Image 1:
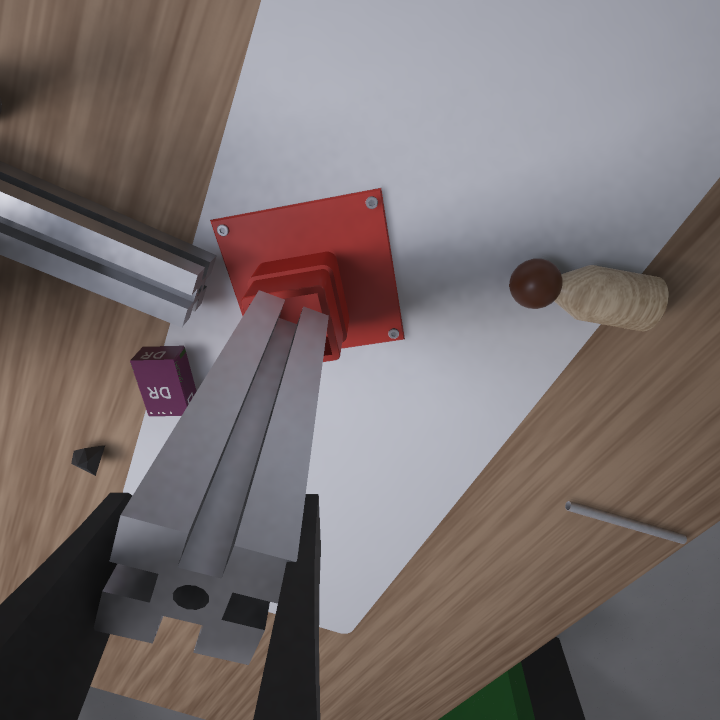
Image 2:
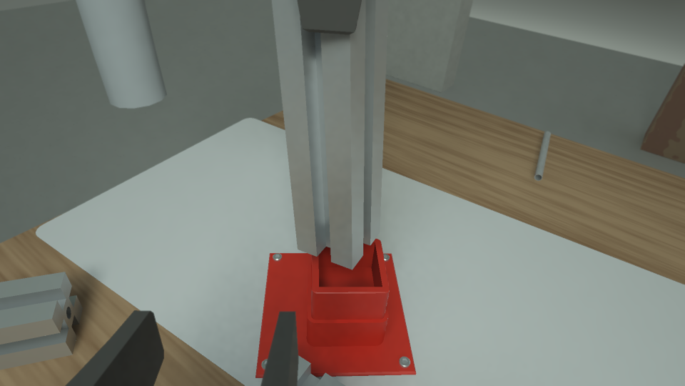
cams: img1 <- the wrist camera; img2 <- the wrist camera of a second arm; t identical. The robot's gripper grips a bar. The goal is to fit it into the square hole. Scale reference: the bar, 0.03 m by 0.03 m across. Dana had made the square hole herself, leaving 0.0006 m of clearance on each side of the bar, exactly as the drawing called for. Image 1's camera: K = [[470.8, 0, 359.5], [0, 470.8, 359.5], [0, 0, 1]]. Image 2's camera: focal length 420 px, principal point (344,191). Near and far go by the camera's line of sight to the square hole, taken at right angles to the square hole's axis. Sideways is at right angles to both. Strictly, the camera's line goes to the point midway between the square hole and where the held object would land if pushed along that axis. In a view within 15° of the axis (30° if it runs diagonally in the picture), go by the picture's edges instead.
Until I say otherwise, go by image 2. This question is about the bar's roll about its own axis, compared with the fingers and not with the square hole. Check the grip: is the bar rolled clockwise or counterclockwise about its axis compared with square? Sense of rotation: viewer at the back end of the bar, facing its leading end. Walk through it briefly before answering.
Across its leading end, its midline runs from (314,232) to (366,250)
Square in the fingers, that would run from (309,238) to (369,243)
So it's rolled about 21° clockwise
Final answer: clockwise

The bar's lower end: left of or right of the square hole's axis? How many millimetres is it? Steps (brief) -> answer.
Leading end at (339,240), square hole at (348,263)
Gap along the axis ≈ 15.7 mm
Pushed straight in, it lands at (337,262)
Its miss has a component of 11.0 px left
Scale that way ≈ 1.93 px/mm
Offset = 11.0 / 1.93 = 5.7 mm
Final answer: left, 5.7 mm

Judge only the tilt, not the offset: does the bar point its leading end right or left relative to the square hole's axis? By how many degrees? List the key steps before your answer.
Leading end at (339,240)
50 mm back along its center line: (336,151)
If it were straight, that would be at (346,155)
The difference has a component of 10.1 px left
At about 2.34 px/mm, that's 10.1 / 2.34 = 4.3 mm
Its back end leans asin(4.3 / 50) = 5° that way, so its leading end points right
Final answer: right, 5 deg

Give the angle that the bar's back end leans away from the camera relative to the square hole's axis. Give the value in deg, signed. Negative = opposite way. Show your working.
Leading end at (339,240)
50 mm back along its center line: (336,151)
If it were straight, that would be at (346,155)
The difference has a component of 3.5 px away from the camera
At about 1.24 px/mm, that's 3.5 / 1.24 = 2.8 mm
Its back end leans asin(2.8 / 50) = 3° that way, so its leading end points toward the camera
Final answer: 3

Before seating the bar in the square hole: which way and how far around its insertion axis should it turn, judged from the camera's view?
counterclockwise 32°

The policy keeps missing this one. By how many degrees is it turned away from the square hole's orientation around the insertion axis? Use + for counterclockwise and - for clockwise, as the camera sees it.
-32°

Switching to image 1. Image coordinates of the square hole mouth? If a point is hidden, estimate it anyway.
(291,330)

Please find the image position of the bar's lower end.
(283,334)

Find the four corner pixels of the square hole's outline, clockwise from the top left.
(248,304), (317,293), (332,354), (268,363)

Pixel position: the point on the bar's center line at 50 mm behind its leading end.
(262,392)

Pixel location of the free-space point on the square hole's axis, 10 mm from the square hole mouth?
(288,340)

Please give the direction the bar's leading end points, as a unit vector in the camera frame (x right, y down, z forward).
[-0.02, -0.42, 0.91]

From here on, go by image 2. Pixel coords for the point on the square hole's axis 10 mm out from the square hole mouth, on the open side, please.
(350,249)

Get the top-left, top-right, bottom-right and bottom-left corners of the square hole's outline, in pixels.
(318,242), (375,242), (382,286), (319,287)

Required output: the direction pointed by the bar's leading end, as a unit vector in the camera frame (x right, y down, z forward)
[0.02, 0.83, 0.55]

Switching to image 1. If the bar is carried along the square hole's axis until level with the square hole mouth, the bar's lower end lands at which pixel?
(289,318)

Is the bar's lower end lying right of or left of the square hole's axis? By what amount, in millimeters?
left, 2.8 mm
